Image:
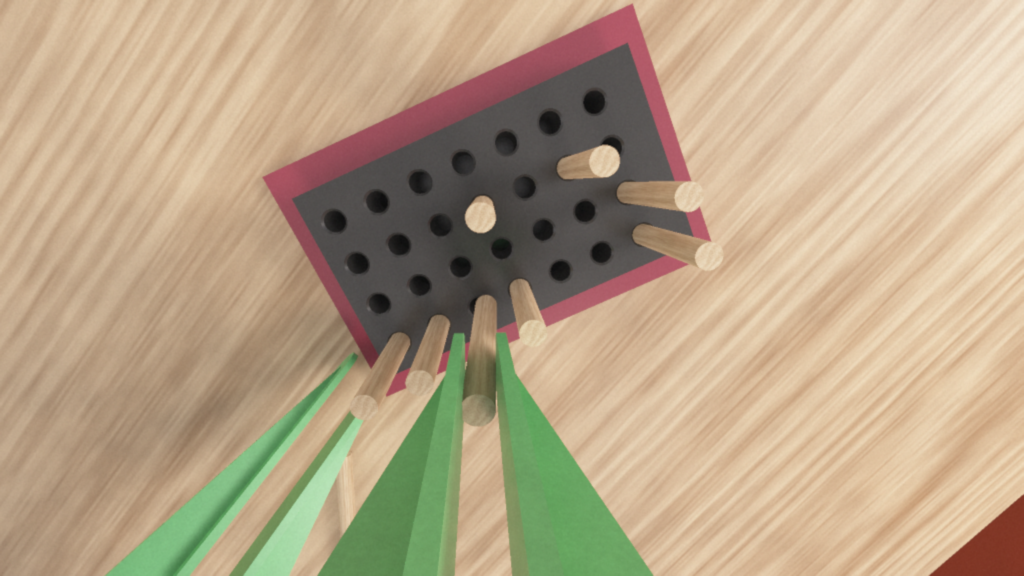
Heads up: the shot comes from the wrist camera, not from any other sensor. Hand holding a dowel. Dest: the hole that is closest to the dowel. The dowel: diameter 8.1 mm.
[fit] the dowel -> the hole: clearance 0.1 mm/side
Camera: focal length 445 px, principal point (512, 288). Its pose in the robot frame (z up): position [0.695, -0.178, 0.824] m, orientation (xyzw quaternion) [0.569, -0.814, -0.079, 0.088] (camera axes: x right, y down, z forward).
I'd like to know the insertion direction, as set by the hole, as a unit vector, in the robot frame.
[0.00, 0.00, -1.00]
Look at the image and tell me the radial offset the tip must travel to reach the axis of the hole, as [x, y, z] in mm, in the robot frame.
[-1.8, 3.6, 0.0]
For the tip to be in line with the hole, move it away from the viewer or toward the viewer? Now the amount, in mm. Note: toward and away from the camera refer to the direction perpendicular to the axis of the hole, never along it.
Away, 3 mm
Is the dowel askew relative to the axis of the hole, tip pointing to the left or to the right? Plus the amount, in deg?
Right, 1°
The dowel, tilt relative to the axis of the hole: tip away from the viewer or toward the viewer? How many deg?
Toward, 2°
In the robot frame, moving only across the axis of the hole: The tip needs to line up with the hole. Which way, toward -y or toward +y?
+y
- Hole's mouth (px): (479, 307)
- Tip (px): (486, 305)
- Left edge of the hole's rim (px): (469, 307)
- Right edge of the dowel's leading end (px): (496, 305)
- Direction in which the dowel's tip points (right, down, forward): [-0.03, -0.27, 0.96]
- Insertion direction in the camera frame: [-0.05, -0.23, 0.97]
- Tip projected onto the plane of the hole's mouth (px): (486, 300)
